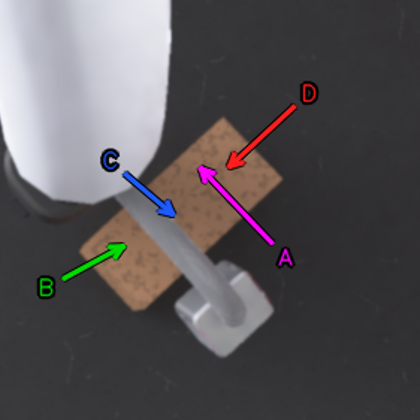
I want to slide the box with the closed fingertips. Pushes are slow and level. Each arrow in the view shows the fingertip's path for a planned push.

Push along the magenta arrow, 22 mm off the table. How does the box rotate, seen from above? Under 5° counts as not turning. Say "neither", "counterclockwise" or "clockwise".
counterclockwise
